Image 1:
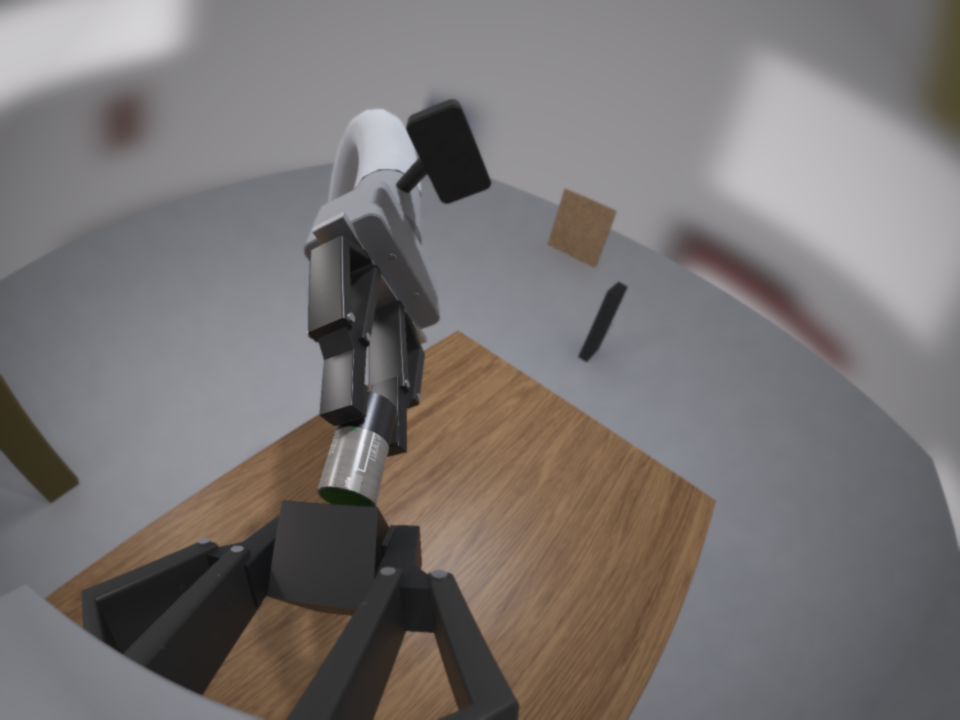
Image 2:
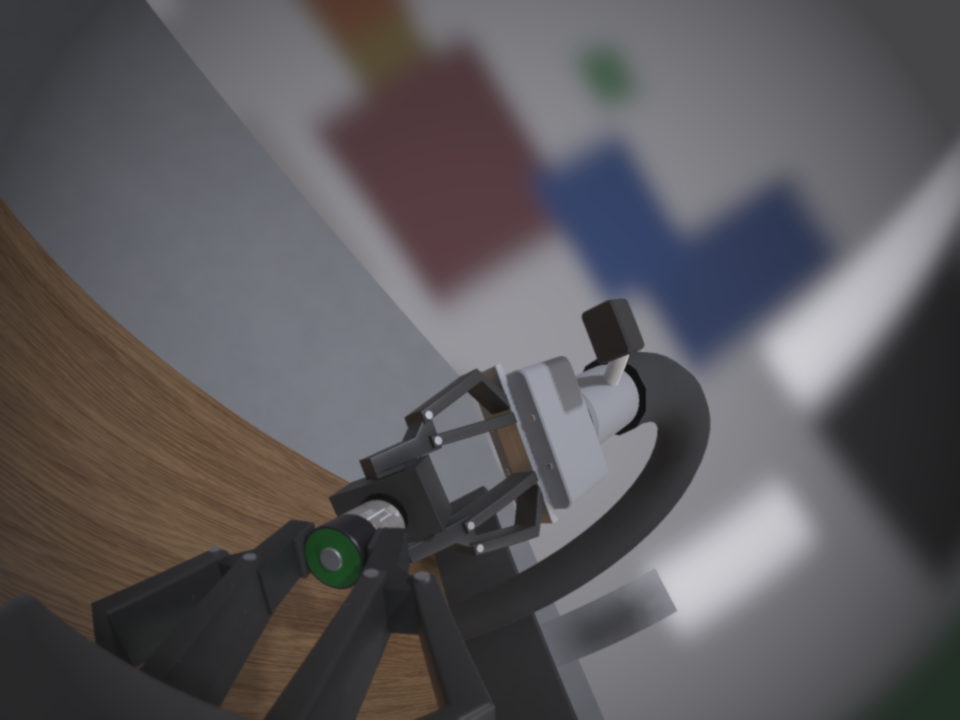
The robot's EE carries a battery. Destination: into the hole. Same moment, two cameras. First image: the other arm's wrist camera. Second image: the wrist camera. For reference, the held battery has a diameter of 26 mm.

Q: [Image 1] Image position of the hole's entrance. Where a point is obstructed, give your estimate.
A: (346, 526)
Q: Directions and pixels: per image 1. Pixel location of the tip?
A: (346, 500)
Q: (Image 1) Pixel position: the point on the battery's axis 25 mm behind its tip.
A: (359, 450)
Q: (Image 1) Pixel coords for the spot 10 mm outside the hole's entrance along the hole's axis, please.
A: (348, 504)
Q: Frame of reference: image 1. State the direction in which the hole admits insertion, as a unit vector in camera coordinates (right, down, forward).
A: [0.05, 0.75, -0.66]
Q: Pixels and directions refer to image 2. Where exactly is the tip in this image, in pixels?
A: (379, 525)
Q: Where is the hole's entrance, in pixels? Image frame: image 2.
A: (382, 518)
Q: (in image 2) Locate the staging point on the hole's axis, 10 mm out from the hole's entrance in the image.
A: (376, 524)
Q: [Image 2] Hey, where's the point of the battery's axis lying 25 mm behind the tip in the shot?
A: (358, 540)
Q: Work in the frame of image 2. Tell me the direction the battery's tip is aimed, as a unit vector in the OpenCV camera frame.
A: [0.11, 0.15, 0.98]
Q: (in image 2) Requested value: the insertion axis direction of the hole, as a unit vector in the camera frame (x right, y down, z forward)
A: [0.04, 0.06, 1.00]
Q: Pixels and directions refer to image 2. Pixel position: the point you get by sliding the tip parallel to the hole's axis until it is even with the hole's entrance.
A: (385, 518)
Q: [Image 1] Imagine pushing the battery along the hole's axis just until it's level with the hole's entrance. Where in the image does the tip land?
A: (343, 525)
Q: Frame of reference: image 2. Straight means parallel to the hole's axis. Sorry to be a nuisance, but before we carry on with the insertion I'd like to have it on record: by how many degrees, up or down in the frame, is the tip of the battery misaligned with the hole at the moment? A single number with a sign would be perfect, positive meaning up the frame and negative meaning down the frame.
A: -5°
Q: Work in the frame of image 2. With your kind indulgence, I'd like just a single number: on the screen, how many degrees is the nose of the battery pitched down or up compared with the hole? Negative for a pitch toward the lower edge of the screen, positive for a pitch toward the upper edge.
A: -5°
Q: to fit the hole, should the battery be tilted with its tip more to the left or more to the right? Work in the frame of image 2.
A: left
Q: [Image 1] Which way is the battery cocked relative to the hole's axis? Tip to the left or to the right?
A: left
